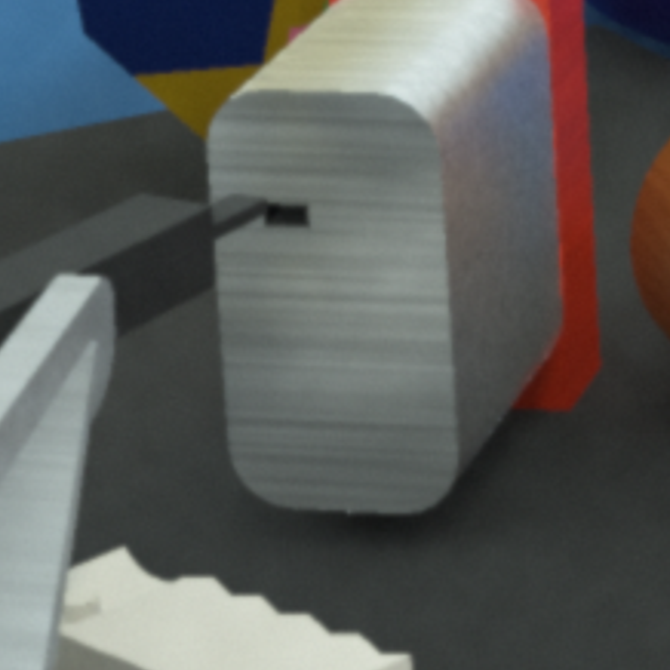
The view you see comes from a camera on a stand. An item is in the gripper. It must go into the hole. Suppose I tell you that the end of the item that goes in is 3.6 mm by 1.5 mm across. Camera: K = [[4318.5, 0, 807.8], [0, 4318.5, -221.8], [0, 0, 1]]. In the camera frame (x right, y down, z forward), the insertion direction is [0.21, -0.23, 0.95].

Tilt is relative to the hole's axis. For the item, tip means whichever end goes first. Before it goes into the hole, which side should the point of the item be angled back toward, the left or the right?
It should be angled back toward the left.

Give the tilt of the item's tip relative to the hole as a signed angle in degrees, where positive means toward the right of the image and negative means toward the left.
+17.4°

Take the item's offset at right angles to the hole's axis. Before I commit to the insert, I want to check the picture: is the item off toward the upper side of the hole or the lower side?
It's off toward the upper side in the picture.

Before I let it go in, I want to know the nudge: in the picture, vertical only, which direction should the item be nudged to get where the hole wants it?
Down
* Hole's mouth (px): [286, 215]
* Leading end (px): [251, 202]
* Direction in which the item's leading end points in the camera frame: [0.49, -0.22, 0.84]
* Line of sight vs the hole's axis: 27.1 degrees
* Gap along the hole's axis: 10 mm
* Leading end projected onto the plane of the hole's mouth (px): [286, 168]
